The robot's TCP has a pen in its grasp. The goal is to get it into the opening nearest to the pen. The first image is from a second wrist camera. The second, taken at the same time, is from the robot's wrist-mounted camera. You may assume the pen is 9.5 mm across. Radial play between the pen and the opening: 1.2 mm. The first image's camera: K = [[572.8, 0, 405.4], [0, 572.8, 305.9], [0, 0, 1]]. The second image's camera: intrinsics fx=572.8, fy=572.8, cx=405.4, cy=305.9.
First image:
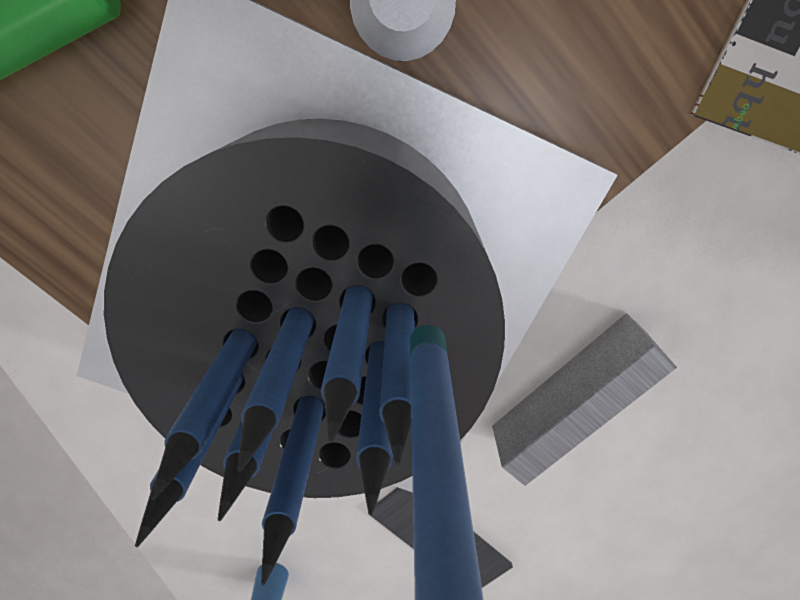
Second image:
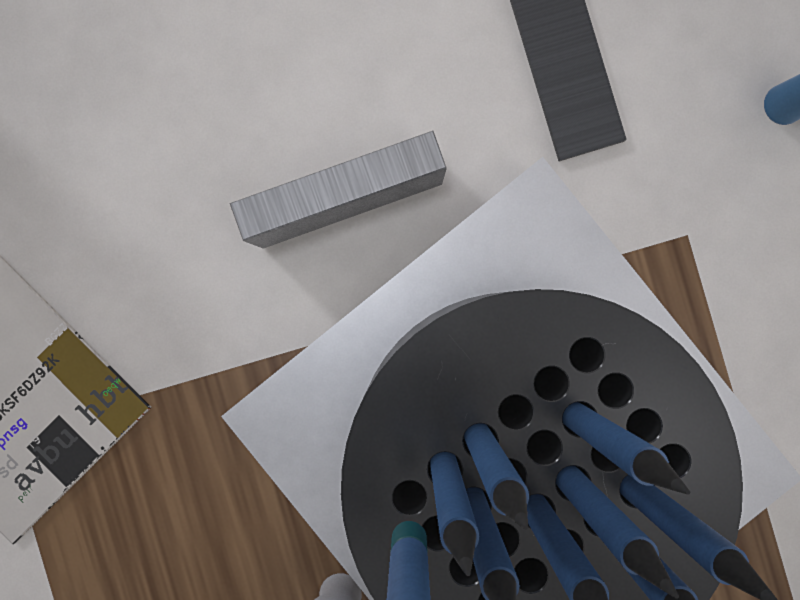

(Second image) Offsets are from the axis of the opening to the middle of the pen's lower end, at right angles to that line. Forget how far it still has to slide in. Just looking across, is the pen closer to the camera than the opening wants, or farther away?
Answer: closer
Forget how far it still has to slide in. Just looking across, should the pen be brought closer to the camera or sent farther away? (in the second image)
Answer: farther away
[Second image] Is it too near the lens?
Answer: Yes
